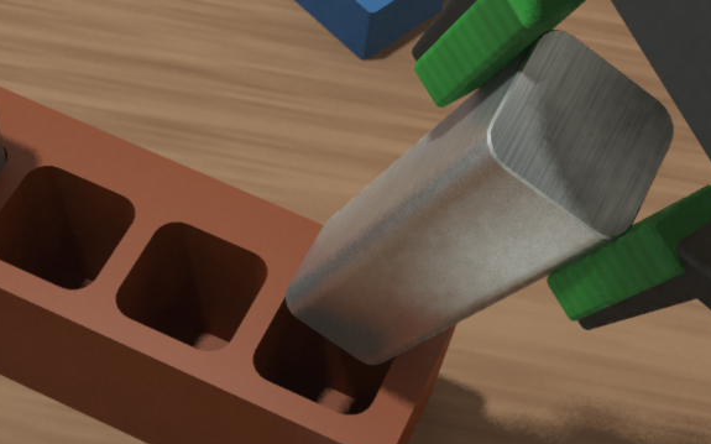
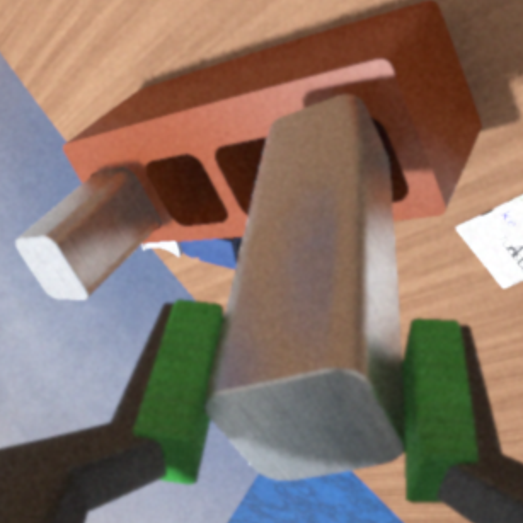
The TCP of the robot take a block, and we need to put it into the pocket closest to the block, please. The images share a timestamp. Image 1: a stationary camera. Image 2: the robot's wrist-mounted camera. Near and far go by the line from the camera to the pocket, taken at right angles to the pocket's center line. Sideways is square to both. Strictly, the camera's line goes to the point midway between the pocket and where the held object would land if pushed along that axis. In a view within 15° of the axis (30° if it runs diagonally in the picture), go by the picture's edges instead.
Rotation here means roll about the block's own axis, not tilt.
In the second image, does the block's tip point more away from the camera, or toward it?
Away

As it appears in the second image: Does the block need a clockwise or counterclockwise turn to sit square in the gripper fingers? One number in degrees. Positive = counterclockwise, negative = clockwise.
-26

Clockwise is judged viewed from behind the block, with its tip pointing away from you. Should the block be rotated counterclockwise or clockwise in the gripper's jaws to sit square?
Clockwise
